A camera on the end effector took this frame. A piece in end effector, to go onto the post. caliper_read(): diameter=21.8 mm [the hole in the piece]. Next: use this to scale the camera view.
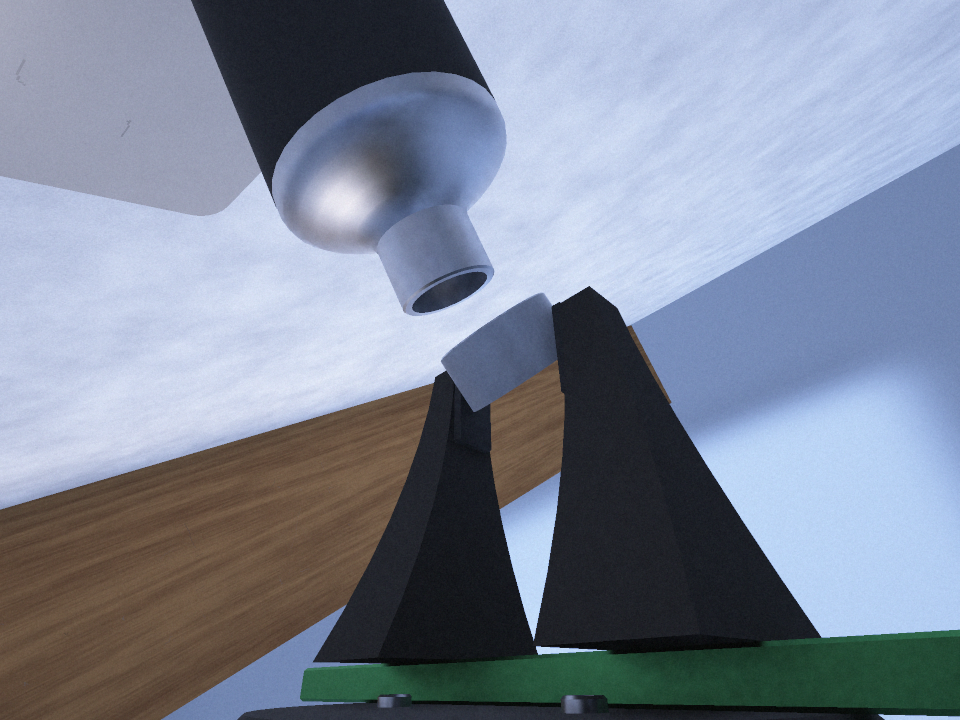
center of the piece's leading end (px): [491, 327]
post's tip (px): [450, 293]
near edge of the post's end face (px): [442, 279]
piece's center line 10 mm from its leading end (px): [518, 367]
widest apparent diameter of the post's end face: 96 px
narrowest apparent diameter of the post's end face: 29 px
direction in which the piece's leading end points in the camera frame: [-0.55, -0.83, 0.04]
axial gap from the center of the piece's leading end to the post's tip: 10.8 mm
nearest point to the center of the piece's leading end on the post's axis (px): [471, 338]
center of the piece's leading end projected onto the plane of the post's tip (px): [469, 280]
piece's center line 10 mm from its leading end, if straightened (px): [512, 371]
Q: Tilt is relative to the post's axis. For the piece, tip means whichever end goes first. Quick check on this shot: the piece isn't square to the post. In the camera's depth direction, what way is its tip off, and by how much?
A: Toward the camera, 7.0°
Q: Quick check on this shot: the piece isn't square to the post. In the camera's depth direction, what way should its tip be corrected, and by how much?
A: Away from the camera, 7.0°
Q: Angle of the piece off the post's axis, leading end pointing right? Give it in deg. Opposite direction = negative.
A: -8.5
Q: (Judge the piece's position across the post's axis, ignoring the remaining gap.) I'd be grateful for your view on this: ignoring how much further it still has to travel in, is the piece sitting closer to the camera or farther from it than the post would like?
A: closer
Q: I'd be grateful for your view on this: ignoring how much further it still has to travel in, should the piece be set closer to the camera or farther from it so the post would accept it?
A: farther
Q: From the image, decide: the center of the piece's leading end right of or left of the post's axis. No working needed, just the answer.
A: right
